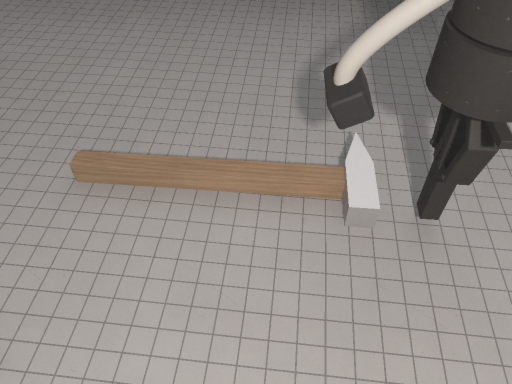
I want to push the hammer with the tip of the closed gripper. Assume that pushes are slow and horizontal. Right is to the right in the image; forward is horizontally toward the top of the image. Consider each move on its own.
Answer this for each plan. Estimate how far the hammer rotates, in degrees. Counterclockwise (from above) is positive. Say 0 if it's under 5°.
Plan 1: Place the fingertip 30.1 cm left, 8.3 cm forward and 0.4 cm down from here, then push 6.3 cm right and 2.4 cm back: 0
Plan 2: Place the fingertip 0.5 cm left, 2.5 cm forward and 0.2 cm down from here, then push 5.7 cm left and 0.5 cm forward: 0
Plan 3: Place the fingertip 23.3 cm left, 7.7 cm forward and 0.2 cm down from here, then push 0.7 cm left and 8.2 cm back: 24
